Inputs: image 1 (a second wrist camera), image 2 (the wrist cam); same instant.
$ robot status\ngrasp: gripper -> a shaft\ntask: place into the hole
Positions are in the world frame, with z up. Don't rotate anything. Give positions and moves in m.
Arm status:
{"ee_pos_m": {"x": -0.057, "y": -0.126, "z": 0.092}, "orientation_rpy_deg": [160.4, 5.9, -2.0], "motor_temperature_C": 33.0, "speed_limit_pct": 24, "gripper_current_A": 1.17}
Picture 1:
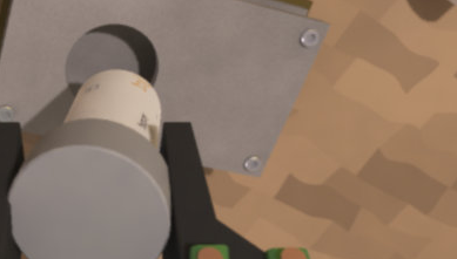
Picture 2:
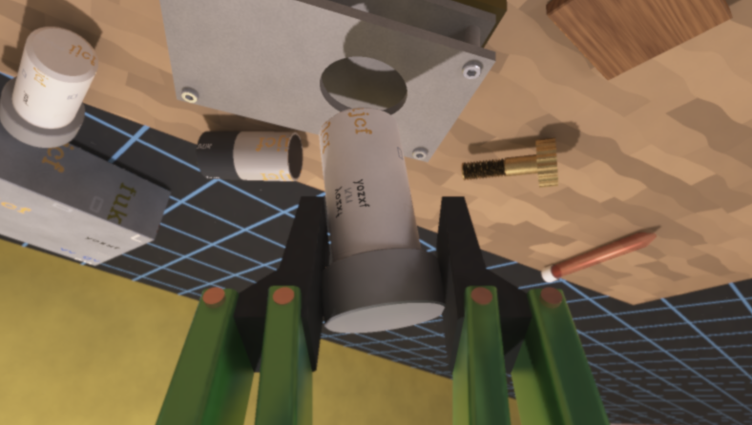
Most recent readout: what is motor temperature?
33.0 C
